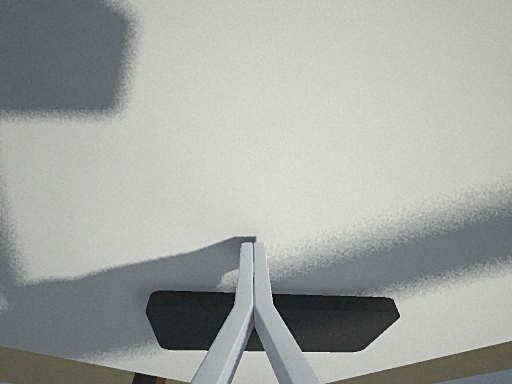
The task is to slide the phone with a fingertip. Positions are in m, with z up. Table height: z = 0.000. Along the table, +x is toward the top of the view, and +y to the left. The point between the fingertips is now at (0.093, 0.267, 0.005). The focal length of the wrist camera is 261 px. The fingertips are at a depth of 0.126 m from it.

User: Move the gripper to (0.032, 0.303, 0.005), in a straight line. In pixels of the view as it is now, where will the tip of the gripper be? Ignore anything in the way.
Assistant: (197, 312)

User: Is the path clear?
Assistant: No
